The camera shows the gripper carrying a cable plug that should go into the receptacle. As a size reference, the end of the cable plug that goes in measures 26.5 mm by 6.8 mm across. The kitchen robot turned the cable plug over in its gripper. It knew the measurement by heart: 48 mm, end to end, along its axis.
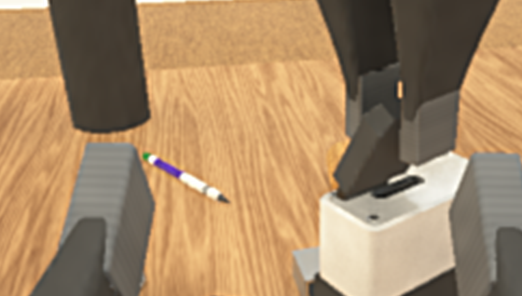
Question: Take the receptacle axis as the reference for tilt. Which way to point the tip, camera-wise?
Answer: Toward the camera.
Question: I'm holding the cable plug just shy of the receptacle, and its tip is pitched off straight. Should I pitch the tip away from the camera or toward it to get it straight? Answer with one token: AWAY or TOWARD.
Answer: TOWARD
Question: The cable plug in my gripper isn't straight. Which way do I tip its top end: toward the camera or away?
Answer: Away from the camera.
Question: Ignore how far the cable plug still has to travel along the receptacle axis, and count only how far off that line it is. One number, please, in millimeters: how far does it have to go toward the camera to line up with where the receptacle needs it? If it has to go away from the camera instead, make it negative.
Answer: -11 mm
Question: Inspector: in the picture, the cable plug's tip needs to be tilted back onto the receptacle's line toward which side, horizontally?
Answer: Right
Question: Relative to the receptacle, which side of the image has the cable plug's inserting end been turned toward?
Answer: Left
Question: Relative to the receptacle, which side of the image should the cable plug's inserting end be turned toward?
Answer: Right
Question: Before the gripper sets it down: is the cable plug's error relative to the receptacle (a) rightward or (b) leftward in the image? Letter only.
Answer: b
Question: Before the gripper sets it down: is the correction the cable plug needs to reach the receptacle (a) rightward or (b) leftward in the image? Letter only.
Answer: a
